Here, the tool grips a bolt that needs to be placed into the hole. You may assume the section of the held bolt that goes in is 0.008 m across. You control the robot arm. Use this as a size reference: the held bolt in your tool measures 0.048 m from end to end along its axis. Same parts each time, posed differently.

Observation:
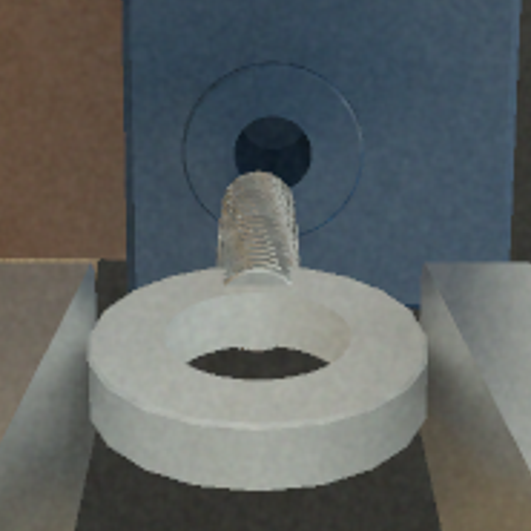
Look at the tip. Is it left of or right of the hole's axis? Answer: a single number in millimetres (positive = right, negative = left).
-1.4

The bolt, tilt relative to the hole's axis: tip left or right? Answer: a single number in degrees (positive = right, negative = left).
-1

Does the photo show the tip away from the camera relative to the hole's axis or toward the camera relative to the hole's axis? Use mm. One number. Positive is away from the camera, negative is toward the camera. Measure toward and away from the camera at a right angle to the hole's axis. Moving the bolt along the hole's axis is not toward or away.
4.4
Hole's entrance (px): [272, 154]
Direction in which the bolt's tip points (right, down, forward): [0.00, -0.22, 0.98]

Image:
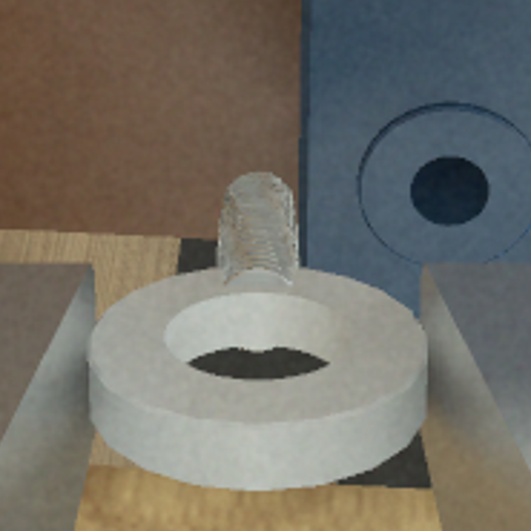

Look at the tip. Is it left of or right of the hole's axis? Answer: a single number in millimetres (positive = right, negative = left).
-21.0

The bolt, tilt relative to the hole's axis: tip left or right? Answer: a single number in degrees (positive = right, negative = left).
-6

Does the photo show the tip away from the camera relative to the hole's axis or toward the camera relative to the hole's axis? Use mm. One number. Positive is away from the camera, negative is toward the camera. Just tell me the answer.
-0.4
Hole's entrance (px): [449, 191]
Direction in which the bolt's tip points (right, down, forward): [0.00, -0.22, 0.98]

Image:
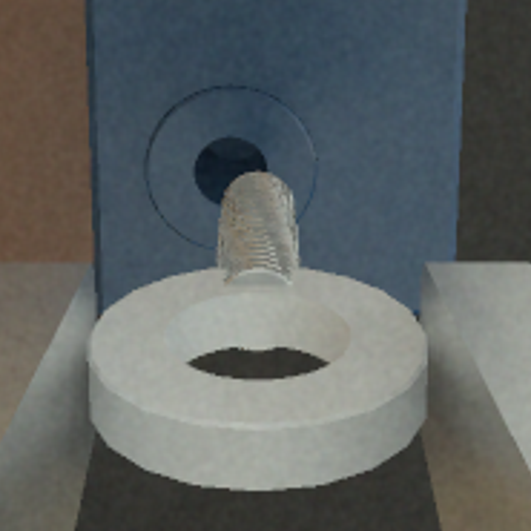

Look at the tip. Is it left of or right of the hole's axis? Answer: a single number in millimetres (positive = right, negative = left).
3.2

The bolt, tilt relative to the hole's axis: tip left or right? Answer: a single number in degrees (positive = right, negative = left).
0

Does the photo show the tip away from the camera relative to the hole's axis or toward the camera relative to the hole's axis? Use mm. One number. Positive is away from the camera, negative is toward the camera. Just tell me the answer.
-0.2
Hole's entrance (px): [230, 172]
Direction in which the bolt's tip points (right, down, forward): [0.00, -0.22, 0.98]

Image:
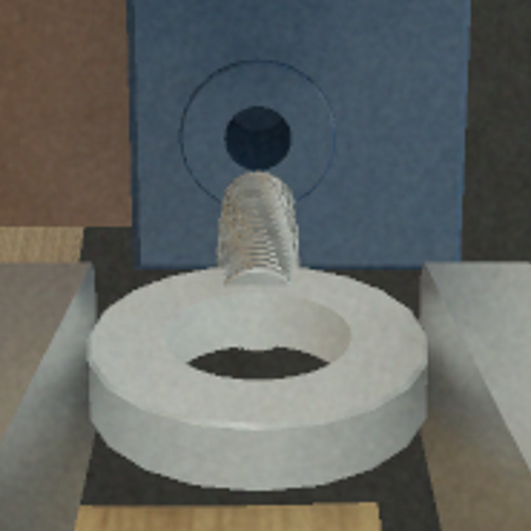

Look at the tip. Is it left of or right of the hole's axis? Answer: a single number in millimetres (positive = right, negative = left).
0.0

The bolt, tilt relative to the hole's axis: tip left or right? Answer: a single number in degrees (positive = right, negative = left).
0

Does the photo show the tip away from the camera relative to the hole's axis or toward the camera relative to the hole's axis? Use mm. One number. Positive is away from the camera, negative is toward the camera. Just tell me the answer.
0.0
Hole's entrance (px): [258, 138]
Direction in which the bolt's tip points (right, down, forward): [0.00, -0.22, 0.98]
